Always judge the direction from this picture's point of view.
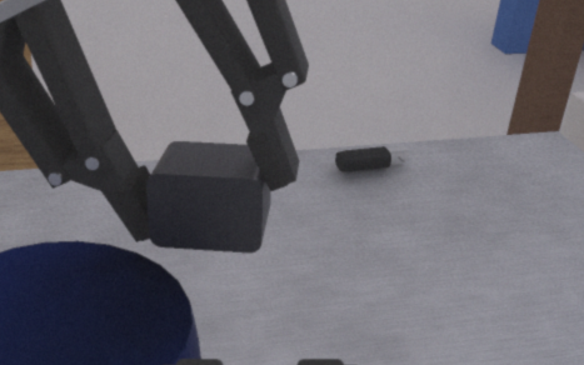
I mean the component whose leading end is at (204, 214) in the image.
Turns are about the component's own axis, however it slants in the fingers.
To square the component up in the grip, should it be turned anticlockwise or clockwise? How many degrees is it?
anticlockwise, 26 deg
